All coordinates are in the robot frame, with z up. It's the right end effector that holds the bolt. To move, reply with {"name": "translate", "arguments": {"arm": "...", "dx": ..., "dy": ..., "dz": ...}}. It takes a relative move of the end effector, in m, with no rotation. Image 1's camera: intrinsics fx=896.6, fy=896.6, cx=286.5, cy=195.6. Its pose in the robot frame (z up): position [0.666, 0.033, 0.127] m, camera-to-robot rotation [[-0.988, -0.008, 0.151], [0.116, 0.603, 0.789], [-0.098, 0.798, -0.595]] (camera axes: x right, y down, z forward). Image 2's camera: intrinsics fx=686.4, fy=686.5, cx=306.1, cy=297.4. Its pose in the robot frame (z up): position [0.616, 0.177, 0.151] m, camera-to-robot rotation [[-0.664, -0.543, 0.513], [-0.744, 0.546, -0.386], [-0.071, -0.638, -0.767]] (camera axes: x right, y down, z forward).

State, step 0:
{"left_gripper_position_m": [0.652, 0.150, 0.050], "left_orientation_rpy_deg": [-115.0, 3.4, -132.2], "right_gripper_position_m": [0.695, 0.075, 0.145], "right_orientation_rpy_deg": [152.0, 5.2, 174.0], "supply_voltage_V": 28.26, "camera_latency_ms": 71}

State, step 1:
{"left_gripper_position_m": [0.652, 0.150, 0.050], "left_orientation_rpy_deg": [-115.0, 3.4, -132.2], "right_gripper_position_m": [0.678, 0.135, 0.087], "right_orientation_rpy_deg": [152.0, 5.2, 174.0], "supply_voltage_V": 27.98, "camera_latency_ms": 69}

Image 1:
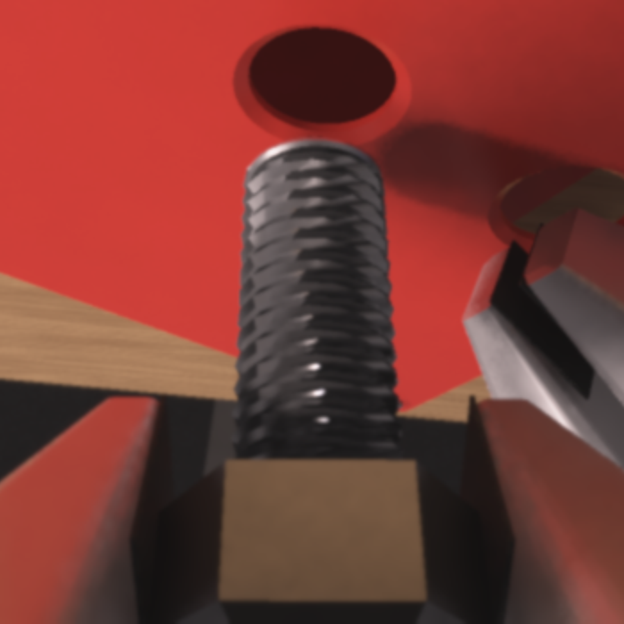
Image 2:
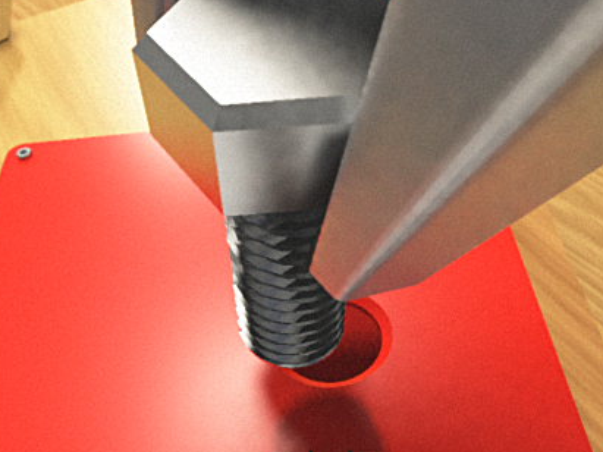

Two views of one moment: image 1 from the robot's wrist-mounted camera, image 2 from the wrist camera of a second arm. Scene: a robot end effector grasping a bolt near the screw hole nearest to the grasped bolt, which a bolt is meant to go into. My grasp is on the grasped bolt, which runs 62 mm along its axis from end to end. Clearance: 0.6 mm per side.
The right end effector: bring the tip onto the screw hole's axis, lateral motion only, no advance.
{"name": "translate", "arguments": {"arm": "right", "dx": -0.001, "dy": -0.008, "dz": 0.000}}
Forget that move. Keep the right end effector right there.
{"name": "translate", "arguments": {"arm": "right", "dx": 0.000, "dy": 0.000, "dz": 0.000}}
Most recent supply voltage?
27.98 V
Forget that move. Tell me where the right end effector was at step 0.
[0.695, 0.075, 0.145]
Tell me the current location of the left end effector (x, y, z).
[0.652, 0.150, 0.050]
